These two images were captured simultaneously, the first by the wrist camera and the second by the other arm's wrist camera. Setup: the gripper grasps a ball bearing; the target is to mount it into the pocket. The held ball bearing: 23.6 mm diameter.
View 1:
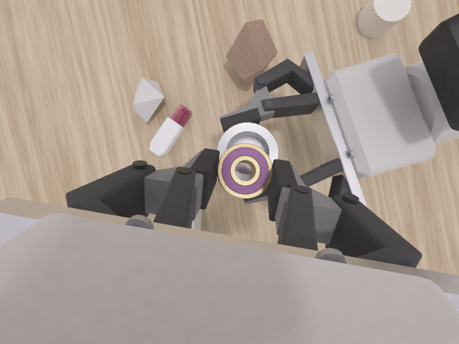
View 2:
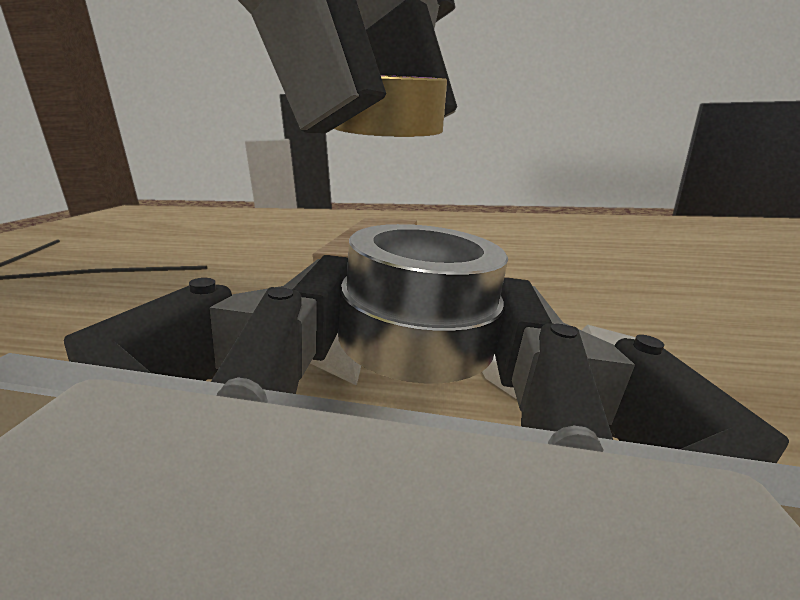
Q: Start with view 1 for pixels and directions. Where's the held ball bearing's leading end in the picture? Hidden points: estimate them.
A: (242, 172)
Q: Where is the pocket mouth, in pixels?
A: (247, 152)
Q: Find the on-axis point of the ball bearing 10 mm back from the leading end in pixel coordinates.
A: (245, 170)
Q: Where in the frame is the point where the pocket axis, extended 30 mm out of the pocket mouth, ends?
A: (249, 140)
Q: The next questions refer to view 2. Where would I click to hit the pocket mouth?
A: (428, 244)
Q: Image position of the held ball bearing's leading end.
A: (388, 128)
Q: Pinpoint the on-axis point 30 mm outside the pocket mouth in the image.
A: (448, 93)
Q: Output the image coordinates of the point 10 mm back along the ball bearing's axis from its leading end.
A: (389, 76)
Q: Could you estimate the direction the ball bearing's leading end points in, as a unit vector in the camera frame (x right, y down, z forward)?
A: [-0.04, 0.87, 0.49]
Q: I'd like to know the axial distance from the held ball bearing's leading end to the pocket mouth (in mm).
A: 22.5 mm
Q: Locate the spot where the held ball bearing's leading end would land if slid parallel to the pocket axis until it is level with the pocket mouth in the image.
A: (380, 230)
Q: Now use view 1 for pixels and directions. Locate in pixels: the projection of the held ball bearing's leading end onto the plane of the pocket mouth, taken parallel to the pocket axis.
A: (242, 175)
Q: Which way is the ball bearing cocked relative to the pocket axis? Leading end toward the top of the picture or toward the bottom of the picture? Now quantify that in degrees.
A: Up, 1°
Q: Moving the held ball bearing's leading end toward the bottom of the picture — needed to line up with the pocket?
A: No
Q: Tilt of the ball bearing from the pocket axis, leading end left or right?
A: Left
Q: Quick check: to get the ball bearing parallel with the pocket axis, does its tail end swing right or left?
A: Left
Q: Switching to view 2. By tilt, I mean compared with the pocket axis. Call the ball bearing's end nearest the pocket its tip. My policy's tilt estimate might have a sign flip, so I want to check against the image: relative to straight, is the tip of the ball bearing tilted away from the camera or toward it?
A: The tip is tilted away from the camera.
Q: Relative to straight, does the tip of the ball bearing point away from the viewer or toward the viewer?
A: away
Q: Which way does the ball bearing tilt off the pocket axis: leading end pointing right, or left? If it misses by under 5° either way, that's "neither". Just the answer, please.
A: neither
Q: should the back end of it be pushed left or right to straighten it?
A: right
